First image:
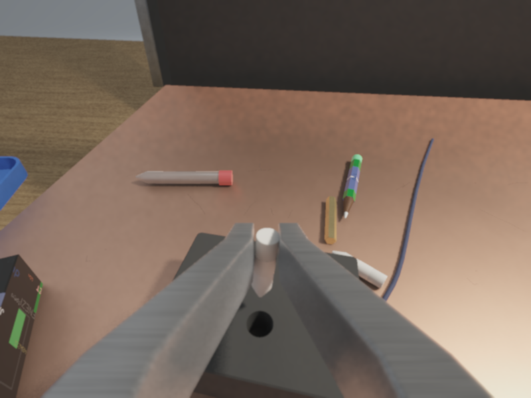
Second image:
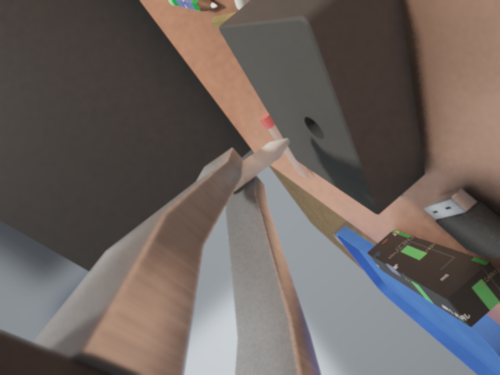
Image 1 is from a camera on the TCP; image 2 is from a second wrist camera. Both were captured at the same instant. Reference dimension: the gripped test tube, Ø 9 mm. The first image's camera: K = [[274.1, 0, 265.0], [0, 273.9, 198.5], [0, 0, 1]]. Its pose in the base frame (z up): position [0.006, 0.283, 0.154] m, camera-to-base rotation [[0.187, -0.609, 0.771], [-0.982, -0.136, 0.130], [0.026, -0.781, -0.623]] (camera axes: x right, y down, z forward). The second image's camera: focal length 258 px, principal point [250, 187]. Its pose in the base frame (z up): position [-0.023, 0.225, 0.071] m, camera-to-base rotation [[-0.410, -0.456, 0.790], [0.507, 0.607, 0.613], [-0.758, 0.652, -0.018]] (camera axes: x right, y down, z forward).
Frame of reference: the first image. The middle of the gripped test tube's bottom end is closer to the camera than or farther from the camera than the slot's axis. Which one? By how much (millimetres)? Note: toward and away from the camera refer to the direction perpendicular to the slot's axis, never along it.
Farther, 8 mm
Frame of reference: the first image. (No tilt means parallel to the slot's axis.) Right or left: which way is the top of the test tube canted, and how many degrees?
Right, 4 degrees
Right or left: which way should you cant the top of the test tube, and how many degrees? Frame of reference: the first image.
Left, 4 degrees
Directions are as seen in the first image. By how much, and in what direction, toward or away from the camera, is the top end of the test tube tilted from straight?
2° away from the camera
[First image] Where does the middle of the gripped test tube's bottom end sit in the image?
[260, 295]
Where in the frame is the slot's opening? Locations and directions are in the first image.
[259, 323]
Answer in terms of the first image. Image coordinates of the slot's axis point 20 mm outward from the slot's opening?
[260, 299]
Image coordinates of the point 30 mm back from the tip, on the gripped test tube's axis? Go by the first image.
[266, 249]
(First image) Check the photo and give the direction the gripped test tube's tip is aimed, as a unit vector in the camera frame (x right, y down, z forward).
[-0.09, 0.80, 0.59]
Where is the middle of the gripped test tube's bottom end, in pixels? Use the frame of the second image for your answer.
[288, 139]
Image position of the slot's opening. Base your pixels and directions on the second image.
[314, 128]
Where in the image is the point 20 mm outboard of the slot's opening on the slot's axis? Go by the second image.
[279, 157]
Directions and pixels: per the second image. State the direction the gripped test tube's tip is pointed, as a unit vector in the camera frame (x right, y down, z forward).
[0.81, -0.59, 0.01]
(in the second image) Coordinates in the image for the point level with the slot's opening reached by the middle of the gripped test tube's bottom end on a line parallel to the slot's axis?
[304, 126]
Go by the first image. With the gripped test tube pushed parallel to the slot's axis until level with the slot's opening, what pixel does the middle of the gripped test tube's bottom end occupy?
[260, 306]
